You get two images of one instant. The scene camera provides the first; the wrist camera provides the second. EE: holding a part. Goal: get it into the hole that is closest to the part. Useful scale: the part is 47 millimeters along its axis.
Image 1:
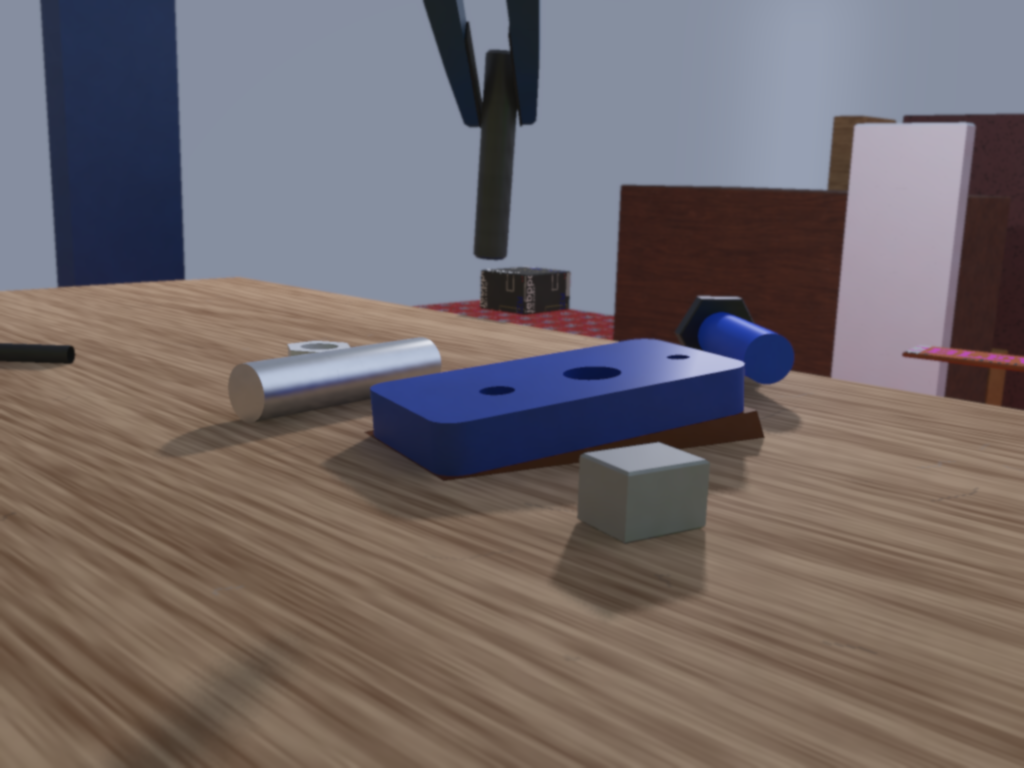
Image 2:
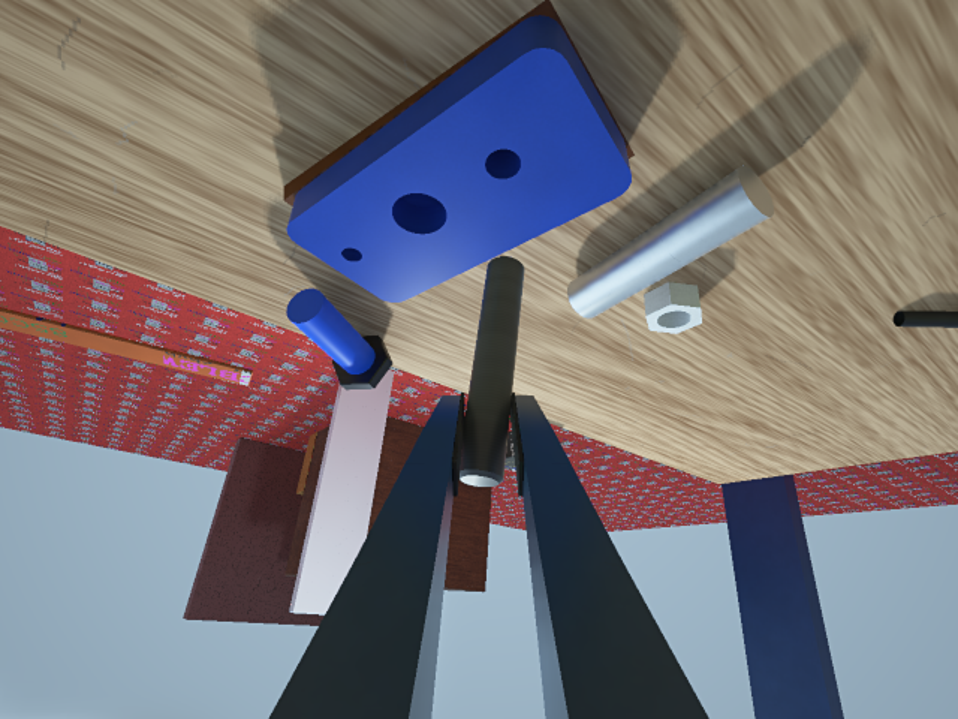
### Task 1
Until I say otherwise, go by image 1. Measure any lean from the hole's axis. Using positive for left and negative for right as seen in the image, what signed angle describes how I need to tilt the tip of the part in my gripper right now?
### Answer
-7°
